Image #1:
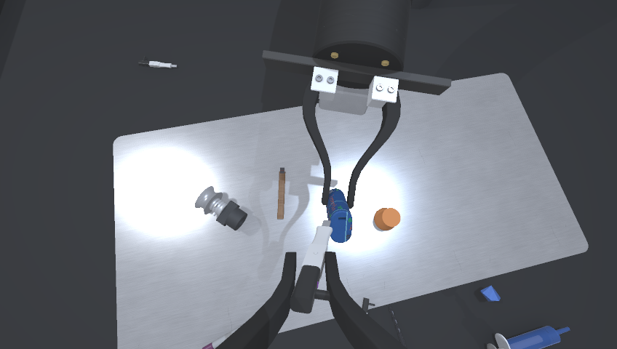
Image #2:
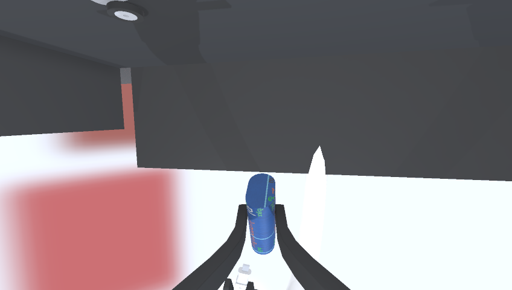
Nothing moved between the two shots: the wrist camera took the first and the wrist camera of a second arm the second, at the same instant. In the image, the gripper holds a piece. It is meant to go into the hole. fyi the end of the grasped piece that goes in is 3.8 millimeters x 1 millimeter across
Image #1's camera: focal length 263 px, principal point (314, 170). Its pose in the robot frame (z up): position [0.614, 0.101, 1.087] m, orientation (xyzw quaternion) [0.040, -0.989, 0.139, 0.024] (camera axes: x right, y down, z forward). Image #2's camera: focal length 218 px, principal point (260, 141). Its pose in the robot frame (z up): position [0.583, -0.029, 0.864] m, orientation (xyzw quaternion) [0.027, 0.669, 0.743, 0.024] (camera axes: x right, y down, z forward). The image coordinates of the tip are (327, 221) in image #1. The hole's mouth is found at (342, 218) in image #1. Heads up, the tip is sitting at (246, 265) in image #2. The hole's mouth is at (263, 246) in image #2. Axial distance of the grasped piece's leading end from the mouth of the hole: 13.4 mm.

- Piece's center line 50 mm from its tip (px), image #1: (306, 288)
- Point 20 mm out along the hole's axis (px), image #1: (346, 235)
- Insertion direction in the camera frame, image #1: [-0.01, -0.26, 0.97]
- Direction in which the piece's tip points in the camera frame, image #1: [0.19, -0.28, 0.94]
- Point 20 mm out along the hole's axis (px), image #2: (264, 263)
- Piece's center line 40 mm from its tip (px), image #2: (240, 287)
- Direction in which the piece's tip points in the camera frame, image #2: [0.15, -0.75, -0.64]
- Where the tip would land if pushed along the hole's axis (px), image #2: (244, 253)
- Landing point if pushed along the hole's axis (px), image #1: (325, 210)
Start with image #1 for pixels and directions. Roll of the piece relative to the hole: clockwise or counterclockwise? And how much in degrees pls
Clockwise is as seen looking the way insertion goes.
Unclear from this view: somewhere between 4 degrees clockwise and 31 degrees counterclockwise. A closer look or another angle would help.
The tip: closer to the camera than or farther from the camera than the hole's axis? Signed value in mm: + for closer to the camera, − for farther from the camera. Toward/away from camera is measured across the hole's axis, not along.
6.8
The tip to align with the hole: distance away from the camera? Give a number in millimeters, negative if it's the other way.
6.8
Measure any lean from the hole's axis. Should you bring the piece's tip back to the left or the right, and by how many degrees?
The left, 12°
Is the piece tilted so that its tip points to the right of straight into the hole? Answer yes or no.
yes
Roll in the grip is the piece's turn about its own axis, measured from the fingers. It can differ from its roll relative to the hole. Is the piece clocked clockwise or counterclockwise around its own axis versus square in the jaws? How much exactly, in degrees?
Unclear from this view: somewhere between 31 degrees clockwise and 4 degrees counterclockwise. I'd look again from closer, or from another side.
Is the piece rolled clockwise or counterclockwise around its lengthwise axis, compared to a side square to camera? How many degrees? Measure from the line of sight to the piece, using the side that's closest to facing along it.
Unclear from this view: somewhere between 9 degrees clockwise and 31 degrees counterclockwise. I'd look again from closer, or from another side.
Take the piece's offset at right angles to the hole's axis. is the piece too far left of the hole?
yes
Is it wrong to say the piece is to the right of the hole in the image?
Yes
